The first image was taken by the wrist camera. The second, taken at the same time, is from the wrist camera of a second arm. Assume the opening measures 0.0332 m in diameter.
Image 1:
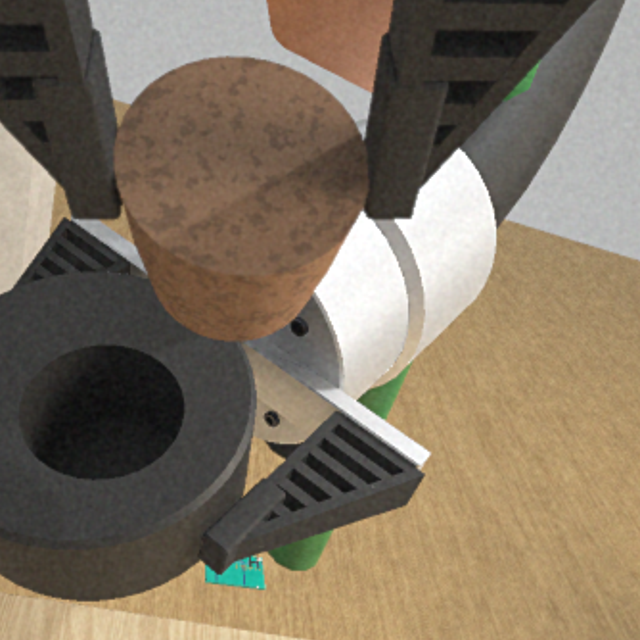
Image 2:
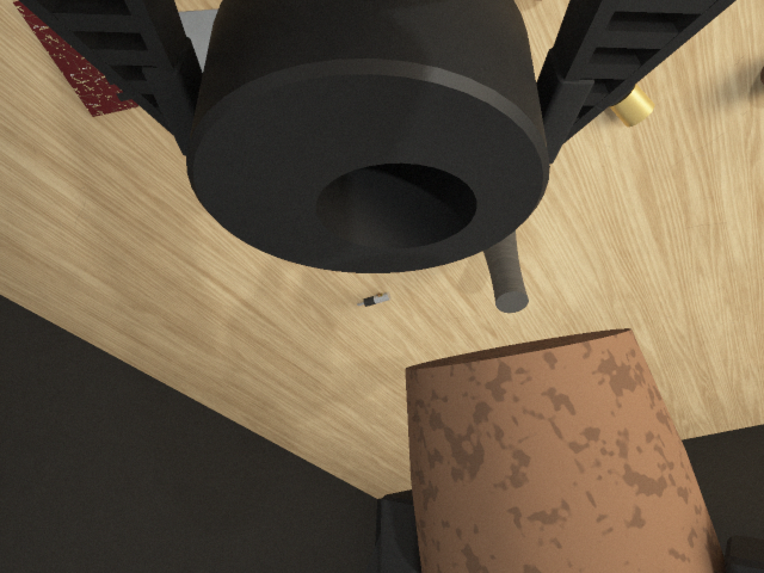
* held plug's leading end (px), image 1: (232, 265)
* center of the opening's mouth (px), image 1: (103, 408)
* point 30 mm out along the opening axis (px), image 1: (84, 308)
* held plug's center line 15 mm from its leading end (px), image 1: (238, 216)
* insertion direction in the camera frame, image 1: [-0.10, 0.55, 0.83]
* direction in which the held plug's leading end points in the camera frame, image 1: [-0.11, 0.28, 0.95]
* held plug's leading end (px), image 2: (510, 349)
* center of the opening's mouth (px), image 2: (396, 213)
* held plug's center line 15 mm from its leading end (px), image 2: (537, 465)
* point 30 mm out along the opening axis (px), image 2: (397, 355)
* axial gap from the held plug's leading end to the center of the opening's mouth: 3.39 cm
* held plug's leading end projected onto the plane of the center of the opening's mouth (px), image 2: (487, 143)
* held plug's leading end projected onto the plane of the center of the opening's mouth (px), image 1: (224, 381)

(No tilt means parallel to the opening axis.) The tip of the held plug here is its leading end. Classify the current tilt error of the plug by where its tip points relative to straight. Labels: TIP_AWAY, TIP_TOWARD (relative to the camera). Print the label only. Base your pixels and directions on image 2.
TIP_TOWARD

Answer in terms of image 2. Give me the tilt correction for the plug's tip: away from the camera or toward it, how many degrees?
Away from the camera, 14°

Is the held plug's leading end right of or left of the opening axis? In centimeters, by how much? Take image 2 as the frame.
1.73 cm right

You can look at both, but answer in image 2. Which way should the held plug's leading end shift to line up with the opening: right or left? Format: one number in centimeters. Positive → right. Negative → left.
-1.73

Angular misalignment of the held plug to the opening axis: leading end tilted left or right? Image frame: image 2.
left

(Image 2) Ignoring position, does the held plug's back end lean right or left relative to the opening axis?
right

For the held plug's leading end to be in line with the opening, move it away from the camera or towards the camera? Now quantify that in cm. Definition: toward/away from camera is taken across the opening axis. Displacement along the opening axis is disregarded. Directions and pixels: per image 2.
1.94 cm away

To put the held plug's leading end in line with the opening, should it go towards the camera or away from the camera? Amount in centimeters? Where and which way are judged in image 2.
1.94 cm away
